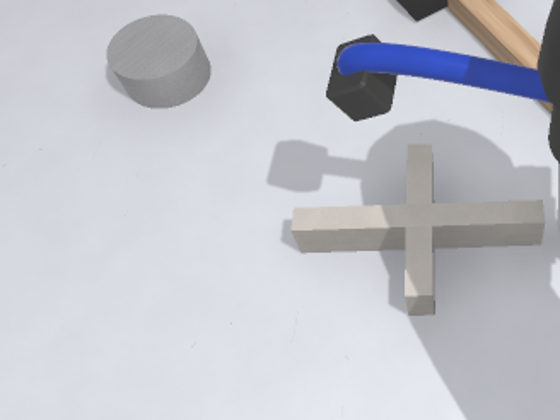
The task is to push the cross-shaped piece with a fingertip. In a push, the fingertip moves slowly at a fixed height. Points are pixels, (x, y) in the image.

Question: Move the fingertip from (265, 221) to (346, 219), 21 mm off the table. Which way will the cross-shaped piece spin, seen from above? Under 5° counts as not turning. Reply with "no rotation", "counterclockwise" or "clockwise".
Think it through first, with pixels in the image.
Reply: In the image, it goes mostly right.
The center of mass is at (420, 226). Projected to the push's height, it's at (419, 222).
The push's line passes through the center of mass.
Pushing right, through the center of mass, slides it with almost no turn.
Answer: no rotation
